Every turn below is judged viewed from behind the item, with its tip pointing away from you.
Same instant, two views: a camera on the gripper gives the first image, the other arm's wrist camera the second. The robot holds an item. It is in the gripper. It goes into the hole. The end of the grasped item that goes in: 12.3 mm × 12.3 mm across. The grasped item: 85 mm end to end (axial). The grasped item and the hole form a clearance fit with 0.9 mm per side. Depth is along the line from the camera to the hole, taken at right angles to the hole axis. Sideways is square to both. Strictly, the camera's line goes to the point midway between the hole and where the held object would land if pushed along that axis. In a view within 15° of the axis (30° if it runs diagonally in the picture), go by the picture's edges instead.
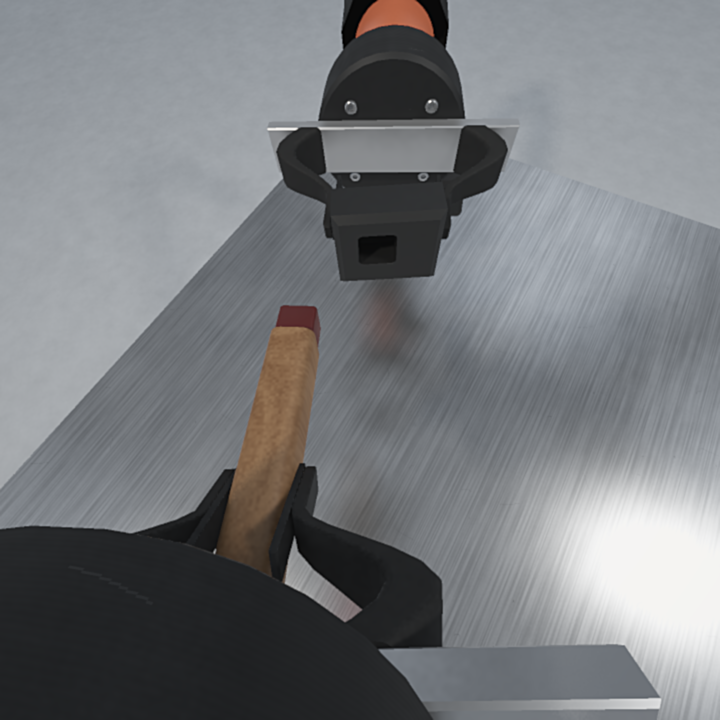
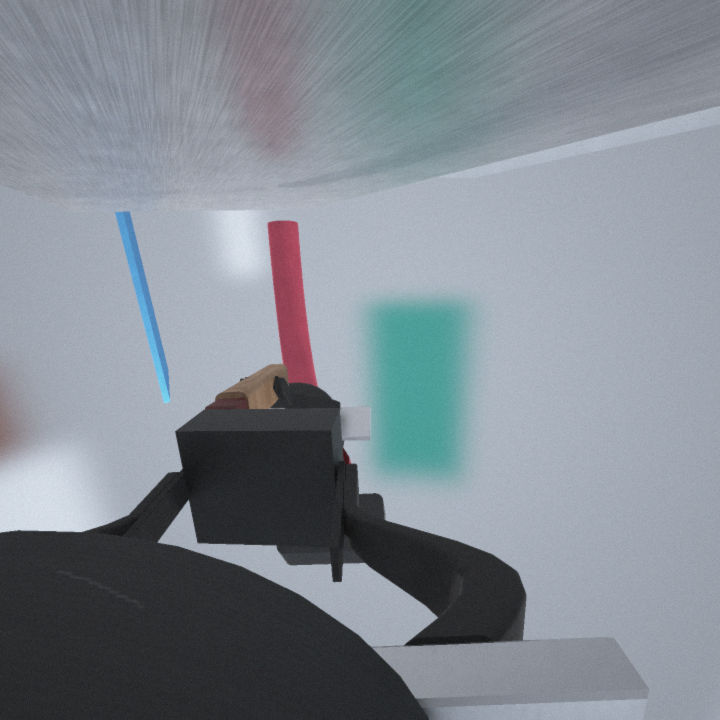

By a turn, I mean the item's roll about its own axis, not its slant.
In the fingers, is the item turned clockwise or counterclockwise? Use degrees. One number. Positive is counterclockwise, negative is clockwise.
-1
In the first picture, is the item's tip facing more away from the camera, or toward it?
away
